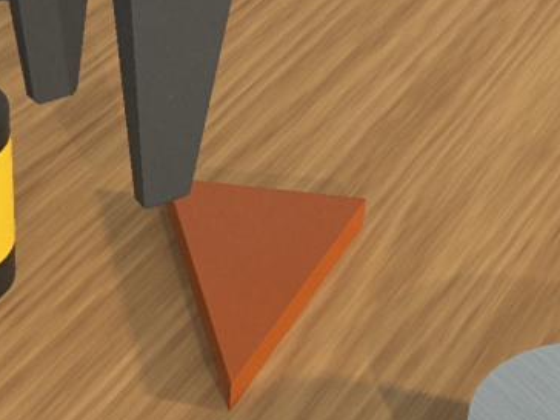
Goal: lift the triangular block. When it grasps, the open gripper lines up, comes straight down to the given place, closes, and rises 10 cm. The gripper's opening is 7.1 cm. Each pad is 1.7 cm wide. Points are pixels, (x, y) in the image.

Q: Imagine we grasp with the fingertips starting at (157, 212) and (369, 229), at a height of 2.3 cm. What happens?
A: The fingers miss it, and close on air.
